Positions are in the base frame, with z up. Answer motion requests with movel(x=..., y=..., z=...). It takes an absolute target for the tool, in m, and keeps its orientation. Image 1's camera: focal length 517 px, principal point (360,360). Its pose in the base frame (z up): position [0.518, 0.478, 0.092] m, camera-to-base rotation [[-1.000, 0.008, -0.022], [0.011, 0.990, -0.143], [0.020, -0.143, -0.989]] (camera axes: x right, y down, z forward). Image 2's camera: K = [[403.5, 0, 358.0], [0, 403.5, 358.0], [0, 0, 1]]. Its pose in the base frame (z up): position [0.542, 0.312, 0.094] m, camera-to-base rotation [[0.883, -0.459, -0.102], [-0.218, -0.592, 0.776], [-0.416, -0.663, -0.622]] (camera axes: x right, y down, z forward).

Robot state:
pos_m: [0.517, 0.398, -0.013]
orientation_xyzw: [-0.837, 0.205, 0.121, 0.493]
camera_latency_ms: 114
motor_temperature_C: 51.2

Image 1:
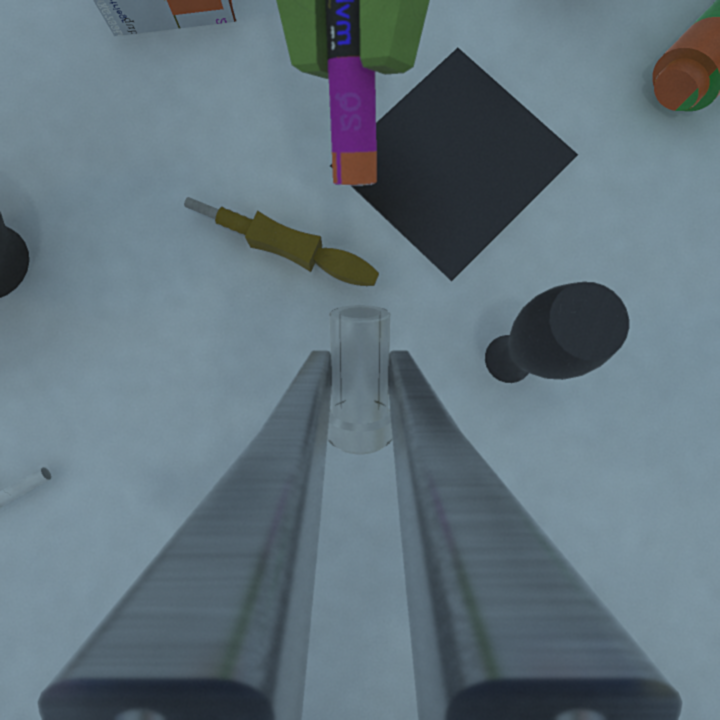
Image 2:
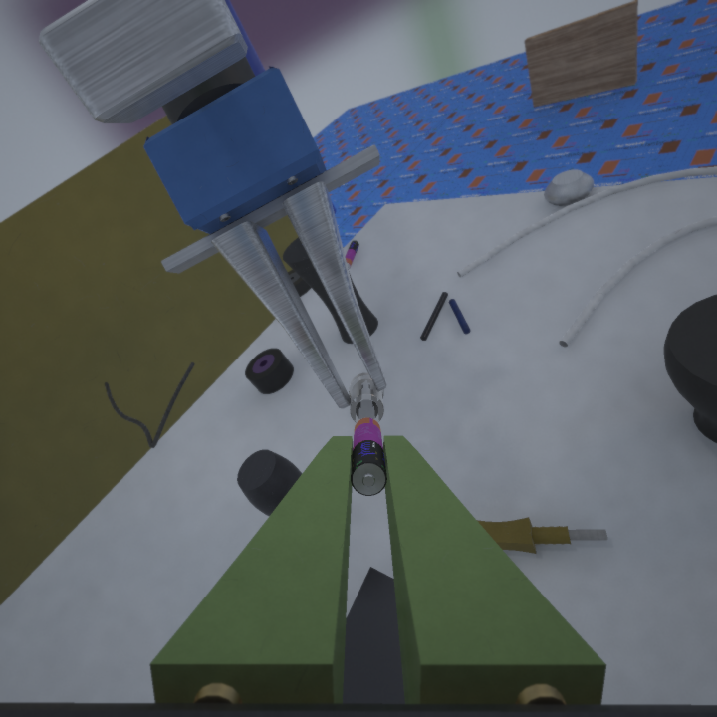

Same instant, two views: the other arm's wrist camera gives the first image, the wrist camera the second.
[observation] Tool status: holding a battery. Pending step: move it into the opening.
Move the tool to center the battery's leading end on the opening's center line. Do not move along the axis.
movel(x=0.516, y=0.397, z=-0.015)
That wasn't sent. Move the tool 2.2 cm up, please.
movel(x=0.517, y=0.398, z=0.009)
